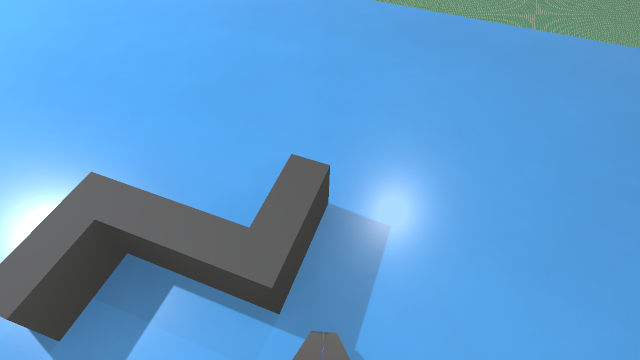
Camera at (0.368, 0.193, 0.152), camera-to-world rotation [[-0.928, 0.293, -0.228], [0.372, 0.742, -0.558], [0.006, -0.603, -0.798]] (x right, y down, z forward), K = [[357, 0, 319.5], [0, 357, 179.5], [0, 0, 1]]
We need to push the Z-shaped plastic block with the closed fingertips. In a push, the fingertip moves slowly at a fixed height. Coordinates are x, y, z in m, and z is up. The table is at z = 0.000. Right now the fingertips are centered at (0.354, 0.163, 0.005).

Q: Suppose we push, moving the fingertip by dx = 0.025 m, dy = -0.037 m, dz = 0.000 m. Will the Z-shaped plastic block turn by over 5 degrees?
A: No
